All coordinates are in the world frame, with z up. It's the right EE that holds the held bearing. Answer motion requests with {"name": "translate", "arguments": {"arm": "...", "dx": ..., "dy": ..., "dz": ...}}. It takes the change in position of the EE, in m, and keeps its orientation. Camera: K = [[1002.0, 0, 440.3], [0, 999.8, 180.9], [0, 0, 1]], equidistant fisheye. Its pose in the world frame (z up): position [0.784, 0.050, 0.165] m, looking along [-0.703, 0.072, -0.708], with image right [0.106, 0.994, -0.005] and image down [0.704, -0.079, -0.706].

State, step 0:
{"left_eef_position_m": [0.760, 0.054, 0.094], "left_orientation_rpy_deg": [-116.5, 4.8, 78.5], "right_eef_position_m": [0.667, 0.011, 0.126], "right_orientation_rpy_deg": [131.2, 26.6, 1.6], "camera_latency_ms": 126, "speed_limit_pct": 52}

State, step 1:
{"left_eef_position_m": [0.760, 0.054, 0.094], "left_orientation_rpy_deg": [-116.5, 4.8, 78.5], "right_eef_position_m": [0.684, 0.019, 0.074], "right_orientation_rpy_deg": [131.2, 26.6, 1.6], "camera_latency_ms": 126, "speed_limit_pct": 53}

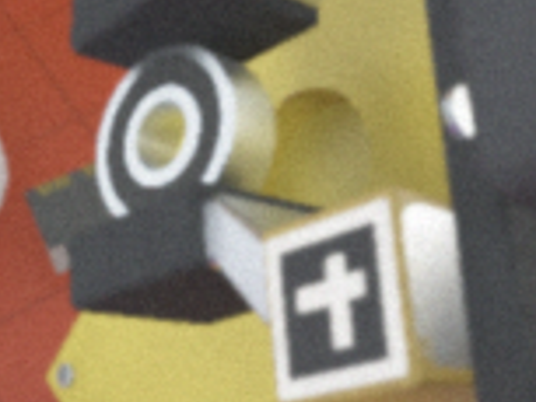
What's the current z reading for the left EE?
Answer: 0.094
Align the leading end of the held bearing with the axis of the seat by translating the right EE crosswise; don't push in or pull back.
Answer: {"name": "translate", "arguments": {"arm": "right", "dx": -0.003, "dy": -0.002, "dz": 0.000}}
